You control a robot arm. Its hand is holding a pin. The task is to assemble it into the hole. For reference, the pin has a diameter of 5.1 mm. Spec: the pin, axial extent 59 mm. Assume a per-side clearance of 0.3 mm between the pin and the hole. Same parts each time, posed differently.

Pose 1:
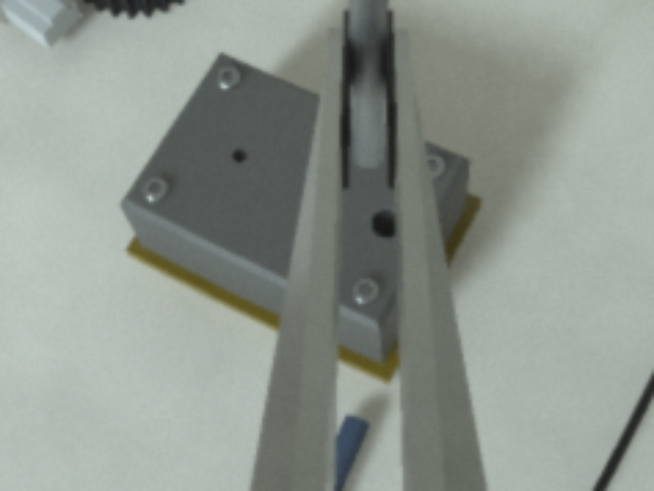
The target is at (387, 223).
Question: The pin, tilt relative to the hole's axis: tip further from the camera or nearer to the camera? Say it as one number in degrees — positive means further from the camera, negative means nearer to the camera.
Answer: +4.0
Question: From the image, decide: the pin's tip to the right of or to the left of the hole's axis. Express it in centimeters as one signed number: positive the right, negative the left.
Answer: -0.3
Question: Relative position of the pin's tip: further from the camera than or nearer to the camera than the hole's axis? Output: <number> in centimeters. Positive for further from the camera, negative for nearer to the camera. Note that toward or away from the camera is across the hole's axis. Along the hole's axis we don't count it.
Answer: +0.2
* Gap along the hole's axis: 2.6 cm

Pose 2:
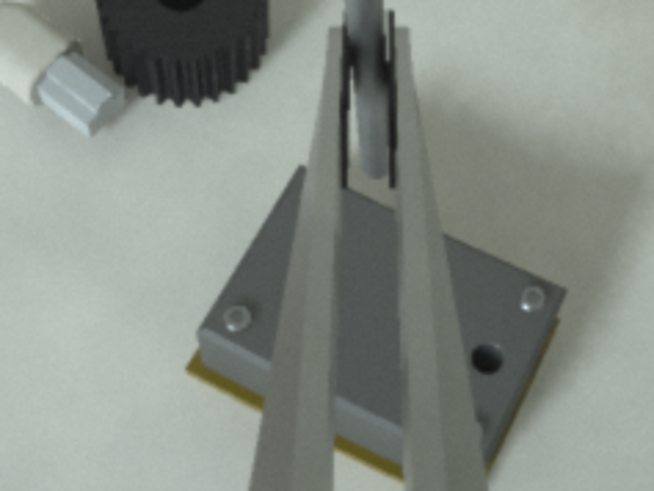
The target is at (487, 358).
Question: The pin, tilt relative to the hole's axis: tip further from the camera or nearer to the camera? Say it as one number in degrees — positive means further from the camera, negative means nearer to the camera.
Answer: +2.3
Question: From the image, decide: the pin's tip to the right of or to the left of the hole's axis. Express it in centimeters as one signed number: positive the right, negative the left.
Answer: -2.9
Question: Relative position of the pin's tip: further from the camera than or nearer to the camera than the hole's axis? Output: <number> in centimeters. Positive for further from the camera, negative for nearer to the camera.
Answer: +1.8
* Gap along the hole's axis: 2.5 cm

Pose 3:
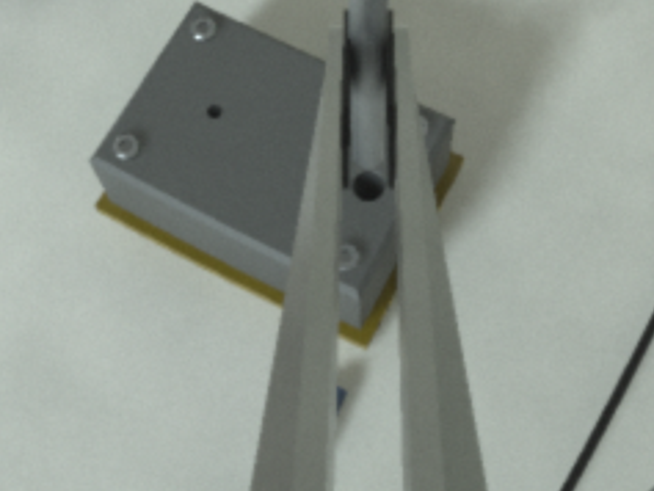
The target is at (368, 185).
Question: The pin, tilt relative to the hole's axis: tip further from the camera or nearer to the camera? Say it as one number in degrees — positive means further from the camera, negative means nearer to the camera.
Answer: 0.0
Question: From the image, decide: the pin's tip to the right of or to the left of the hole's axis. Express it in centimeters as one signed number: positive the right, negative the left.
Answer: 0.0
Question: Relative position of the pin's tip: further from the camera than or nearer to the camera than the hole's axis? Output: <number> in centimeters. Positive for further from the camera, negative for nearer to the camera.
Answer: 0.0
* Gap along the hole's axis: 1.4 cm

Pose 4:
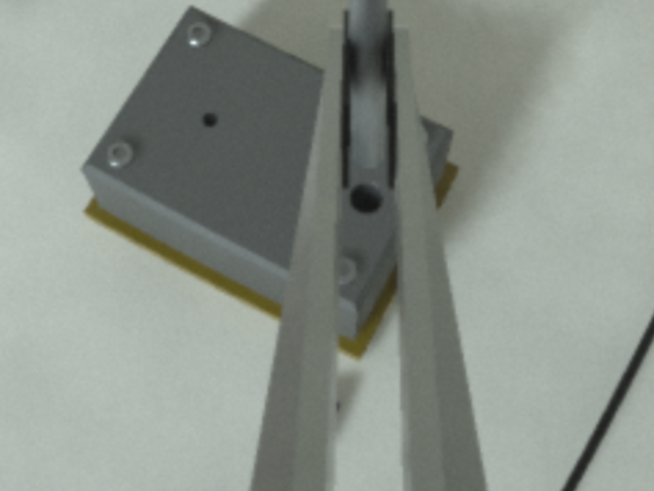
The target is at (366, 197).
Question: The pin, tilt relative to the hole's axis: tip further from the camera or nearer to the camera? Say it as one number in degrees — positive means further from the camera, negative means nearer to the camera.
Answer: -0.6
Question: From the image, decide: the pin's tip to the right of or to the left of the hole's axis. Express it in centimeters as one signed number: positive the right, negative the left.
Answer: 0.0
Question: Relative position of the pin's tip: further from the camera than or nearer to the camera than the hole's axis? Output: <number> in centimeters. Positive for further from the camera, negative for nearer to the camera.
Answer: +0.3
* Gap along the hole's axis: 1.2 cm
